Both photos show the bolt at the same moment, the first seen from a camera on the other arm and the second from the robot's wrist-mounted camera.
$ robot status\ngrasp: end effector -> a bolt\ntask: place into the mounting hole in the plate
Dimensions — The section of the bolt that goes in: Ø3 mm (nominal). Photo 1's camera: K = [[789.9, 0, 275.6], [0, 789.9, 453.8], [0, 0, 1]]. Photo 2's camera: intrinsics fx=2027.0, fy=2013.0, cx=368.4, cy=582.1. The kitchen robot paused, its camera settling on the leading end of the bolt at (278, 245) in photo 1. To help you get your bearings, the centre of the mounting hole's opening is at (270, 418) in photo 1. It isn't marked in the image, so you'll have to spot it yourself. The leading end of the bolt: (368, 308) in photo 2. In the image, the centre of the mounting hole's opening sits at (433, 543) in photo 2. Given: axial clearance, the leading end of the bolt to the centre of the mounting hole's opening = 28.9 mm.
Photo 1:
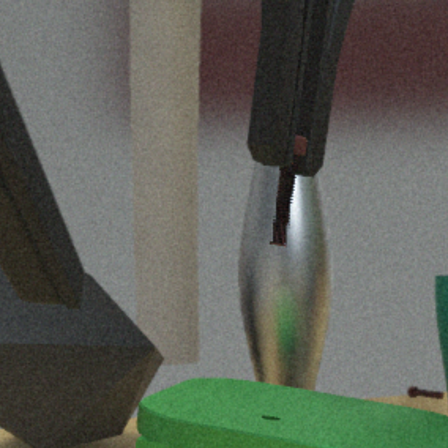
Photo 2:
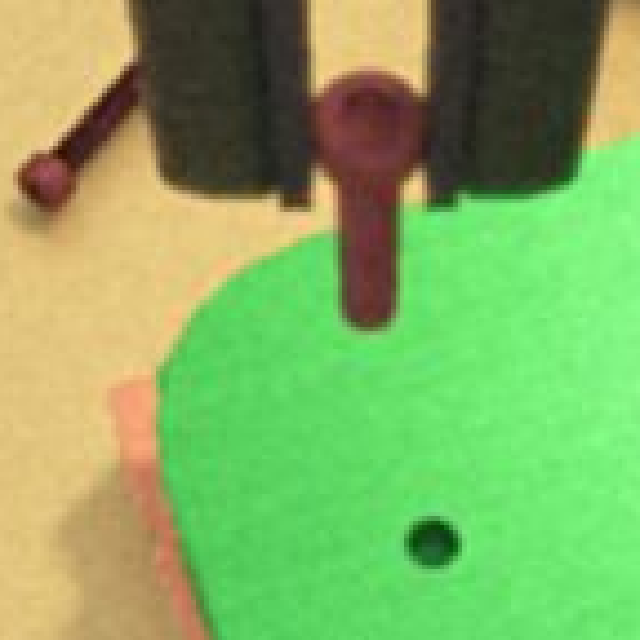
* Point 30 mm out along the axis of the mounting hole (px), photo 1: (295, 241)
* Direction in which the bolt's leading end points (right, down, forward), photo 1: [-0.14, 0.96, 0.24]
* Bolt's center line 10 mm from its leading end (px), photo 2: (368, 199)
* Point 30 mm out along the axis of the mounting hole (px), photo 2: (452, 314)
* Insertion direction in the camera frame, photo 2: [0.00, 0.34, 0.94]
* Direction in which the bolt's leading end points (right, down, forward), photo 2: [0.00, 0.34, 0.94]
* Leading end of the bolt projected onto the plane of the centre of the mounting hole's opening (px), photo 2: (368, 529)
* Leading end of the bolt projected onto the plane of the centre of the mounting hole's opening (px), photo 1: (254, 419)

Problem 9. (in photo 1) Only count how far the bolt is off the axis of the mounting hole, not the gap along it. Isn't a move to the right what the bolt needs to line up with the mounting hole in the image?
Yes

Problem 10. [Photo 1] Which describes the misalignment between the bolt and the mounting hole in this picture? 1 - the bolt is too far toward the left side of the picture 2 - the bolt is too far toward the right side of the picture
1

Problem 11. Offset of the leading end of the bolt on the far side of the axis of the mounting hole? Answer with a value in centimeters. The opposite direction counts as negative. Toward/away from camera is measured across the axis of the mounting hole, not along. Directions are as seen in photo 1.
-0.3

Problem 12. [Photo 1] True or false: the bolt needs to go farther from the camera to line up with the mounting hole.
True

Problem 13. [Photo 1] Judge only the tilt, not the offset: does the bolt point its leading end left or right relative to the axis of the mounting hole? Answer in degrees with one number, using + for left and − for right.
0

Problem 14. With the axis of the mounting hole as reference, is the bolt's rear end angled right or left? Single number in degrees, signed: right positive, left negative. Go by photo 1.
0
